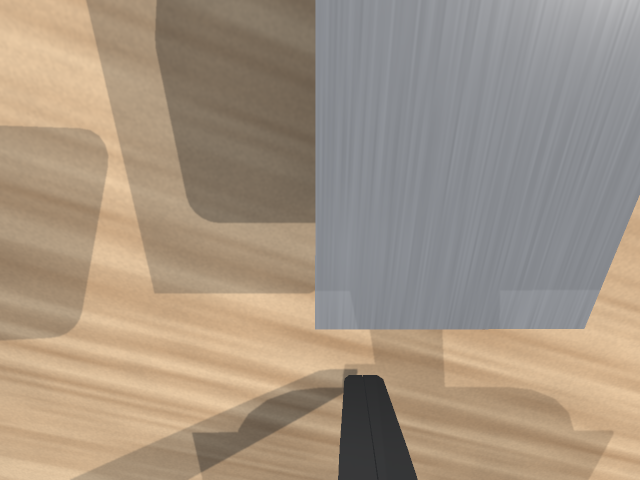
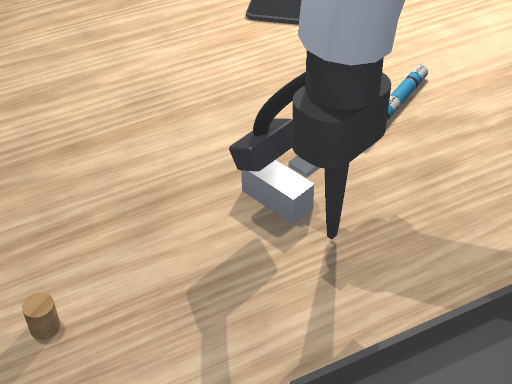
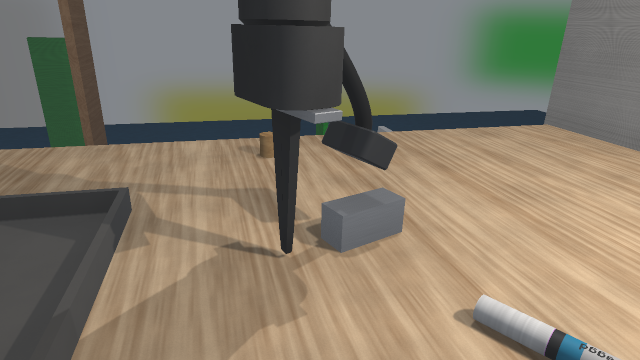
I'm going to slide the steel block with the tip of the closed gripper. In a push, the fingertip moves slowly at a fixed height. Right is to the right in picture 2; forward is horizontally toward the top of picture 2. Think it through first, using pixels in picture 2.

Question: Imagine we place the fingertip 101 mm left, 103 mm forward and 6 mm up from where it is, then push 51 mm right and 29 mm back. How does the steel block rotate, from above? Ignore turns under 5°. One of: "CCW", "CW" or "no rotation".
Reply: Center of mass: (277, 187)
Path: (223, 158) to (275, 177)
Looking along the push, its line passes 17 mm left of the center of mass.
Pushing on the left turns it clockwise.
Answer: CW
